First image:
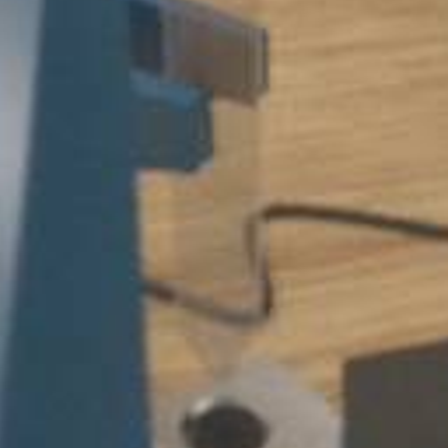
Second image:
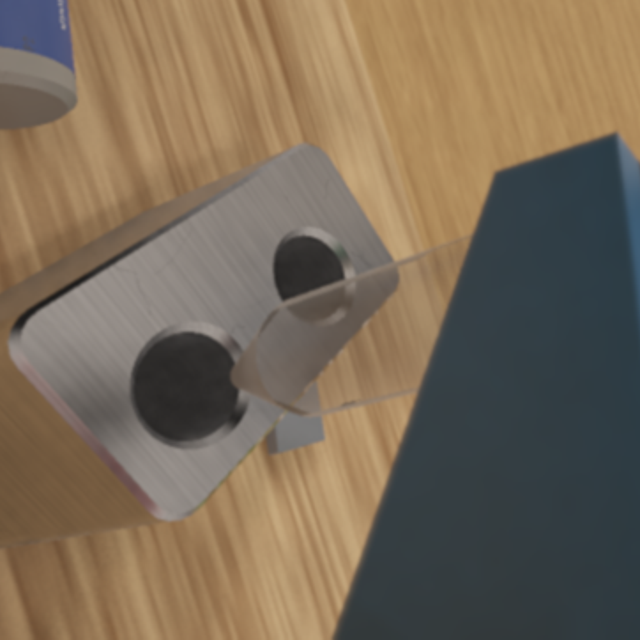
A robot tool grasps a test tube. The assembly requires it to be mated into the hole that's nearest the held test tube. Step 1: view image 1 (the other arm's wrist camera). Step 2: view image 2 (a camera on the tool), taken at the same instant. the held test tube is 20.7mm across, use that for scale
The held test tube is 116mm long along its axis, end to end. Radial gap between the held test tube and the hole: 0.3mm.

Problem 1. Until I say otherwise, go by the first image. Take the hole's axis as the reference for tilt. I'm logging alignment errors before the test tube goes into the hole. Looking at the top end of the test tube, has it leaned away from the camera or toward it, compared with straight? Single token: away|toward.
away

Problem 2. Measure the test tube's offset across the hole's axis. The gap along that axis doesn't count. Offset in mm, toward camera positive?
-2.1 mm

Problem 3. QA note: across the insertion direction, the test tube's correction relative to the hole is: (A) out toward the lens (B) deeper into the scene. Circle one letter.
A
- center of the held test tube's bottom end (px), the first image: (220, 377)
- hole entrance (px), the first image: (226, 428)
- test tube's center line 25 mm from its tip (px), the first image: (218, 299)
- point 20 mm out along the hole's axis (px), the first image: (224, 372)
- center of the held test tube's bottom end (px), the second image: (244, 375)
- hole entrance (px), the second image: (195, 383)
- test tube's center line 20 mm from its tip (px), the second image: (317, 353)
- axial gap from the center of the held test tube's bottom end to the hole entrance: 16.5 mm
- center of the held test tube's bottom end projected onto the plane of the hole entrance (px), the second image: (186, 391)
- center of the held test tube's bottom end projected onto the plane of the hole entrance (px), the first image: (221, 422)
